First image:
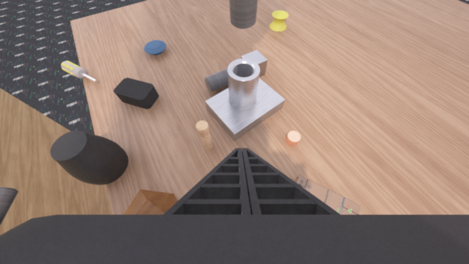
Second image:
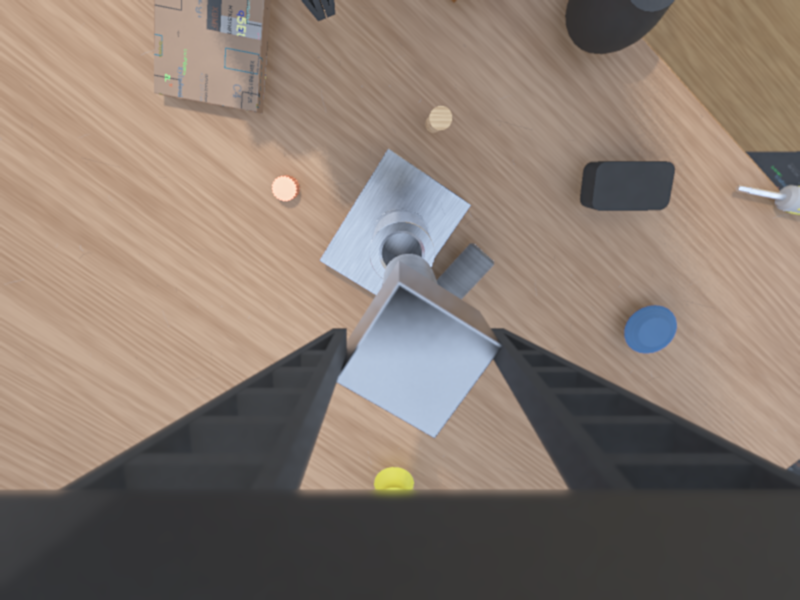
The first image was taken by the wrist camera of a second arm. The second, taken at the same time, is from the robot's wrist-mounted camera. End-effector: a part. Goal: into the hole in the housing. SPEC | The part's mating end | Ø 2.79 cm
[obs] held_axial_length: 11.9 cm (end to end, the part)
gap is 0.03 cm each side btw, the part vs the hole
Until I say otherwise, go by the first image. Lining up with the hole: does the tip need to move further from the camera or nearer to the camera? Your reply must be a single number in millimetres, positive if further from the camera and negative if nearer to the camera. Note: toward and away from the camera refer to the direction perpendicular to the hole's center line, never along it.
-0.4
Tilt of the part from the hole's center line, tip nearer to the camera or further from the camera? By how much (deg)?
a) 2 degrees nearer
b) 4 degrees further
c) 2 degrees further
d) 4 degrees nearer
b
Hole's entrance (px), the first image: (243, 69)
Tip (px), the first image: (243, 21)
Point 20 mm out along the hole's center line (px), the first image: (244, 56)
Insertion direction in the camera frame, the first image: [0.01, 0.50, 0.87]
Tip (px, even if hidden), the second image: (408, 277)
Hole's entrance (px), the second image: (401, 254)
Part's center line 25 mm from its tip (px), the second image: (409, 288)
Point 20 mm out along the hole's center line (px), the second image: (402, 260)
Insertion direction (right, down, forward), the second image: [-0.01, -0.30, 0.95]
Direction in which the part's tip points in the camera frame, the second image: [0.00, -0.23, 0.97]
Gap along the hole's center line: 62.2 mm
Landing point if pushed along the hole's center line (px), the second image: (405, 253)
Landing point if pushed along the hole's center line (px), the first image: (241, 68)
